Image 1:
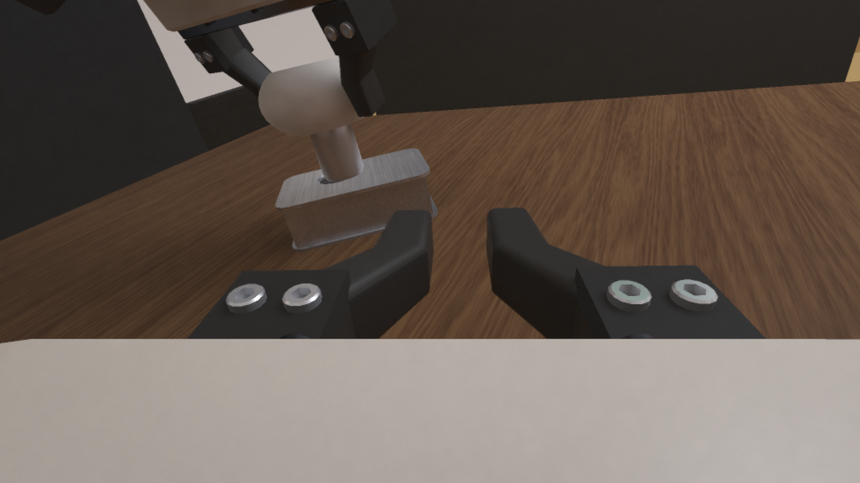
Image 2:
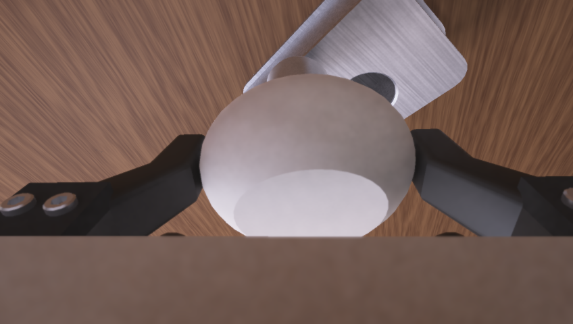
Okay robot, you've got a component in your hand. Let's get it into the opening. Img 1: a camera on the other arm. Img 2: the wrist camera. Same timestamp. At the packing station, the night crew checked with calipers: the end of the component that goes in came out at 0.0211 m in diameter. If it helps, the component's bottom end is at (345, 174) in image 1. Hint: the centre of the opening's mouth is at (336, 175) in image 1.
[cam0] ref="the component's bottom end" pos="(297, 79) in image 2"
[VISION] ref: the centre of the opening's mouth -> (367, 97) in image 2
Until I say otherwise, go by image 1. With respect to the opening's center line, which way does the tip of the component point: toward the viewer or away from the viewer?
Toward

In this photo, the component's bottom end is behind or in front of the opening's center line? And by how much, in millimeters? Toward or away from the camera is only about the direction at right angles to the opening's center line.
In front, 32 mm

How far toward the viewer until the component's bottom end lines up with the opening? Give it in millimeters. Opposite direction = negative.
-32

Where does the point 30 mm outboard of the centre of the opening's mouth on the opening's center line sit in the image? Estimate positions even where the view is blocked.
(321, 126)

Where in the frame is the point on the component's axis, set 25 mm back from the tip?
(329, 126)

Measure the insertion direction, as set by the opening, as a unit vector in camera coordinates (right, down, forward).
[0.18, 0.85, 0.50]

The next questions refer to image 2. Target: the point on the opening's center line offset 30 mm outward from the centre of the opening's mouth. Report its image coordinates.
(380, 152)

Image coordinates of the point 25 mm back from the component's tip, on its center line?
(301, 130)

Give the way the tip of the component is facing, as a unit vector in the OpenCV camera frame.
[-0.03, -0.76, 0.65]

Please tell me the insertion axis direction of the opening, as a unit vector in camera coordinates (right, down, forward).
[0.04, -0.74, 0.67]

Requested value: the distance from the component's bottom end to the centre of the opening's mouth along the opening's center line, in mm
10 mm

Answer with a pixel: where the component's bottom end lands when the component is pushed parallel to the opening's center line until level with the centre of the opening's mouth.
(297, 64)

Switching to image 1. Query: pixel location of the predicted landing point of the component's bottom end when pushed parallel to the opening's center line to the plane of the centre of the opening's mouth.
(350, 191)

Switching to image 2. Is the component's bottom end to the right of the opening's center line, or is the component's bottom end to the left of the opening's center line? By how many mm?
Left, 25 mm

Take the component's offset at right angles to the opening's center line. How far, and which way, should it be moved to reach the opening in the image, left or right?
25 mm right

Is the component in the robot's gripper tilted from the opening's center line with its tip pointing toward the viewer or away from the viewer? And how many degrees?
Toward, 2 degrees

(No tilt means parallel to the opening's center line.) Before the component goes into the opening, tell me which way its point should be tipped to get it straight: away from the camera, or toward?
Away
